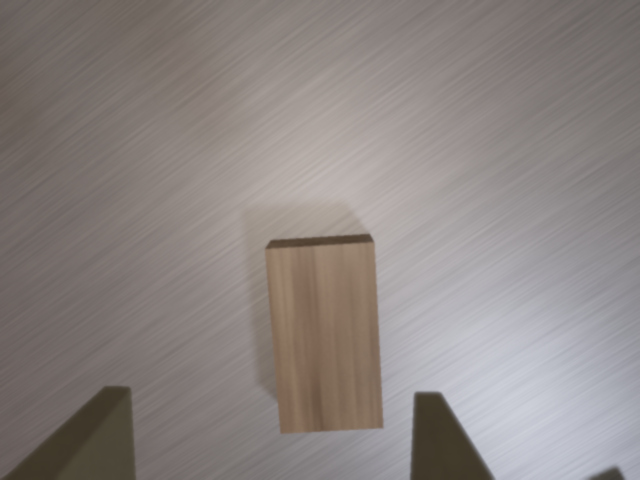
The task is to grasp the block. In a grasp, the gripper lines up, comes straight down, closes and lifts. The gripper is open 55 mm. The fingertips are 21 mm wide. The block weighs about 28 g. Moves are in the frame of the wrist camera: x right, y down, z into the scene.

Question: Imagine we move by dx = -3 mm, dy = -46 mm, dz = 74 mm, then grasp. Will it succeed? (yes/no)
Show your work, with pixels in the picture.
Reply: Open fingertips: (204, 219) and (364, 221)
Their height above the table: 13 mm
Way in: a finger hits the block at (365, 253).
Answer: no

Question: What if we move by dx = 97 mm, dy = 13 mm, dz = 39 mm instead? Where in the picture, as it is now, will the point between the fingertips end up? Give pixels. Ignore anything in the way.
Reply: (639, 432)

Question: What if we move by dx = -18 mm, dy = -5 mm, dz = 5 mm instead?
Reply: (189, 408)

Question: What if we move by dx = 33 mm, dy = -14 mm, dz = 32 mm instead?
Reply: (408, 338)
